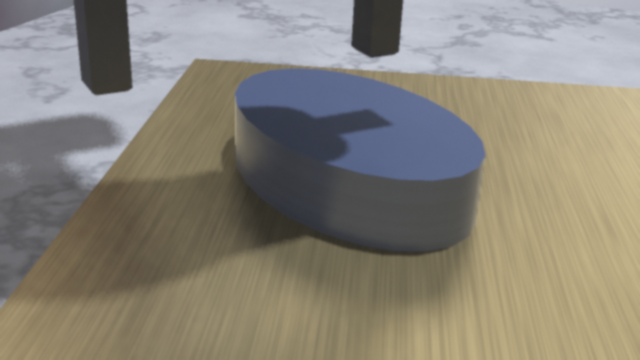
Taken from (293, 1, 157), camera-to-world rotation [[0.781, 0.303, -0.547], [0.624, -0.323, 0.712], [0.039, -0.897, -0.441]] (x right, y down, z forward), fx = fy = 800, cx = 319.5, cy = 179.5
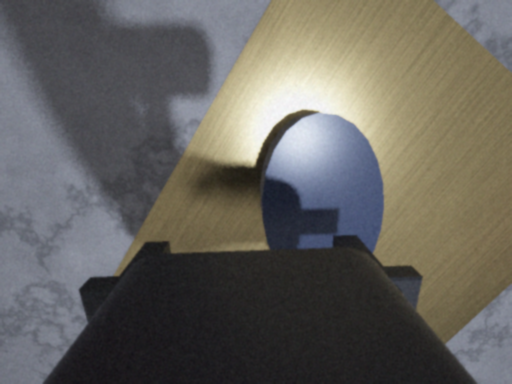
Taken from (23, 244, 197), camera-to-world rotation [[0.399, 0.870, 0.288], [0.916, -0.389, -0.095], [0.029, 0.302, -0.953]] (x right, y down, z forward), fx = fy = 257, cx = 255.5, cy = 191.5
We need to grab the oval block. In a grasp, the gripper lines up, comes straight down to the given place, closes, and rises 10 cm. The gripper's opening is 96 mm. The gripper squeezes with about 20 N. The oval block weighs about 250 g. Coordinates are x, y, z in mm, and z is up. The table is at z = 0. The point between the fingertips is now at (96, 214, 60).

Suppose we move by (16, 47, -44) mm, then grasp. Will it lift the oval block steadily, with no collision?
Yes.

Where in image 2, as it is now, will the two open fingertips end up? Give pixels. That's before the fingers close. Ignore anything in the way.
(253, 214) and (378, 211)

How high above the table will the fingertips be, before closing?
16 mm

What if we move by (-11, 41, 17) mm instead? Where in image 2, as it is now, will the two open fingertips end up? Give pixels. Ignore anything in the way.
(223, 220) and (411, 214)

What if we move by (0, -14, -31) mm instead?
(166, 235) and (299, 231)

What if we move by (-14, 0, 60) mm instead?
(106, 306) and (369, 296)

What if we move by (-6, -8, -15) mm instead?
(161, 235) and (309, 230)

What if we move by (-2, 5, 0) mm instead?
(178, 245) and (339, 239)

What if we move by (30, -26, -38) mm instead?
(175, 269) and (297, 265)
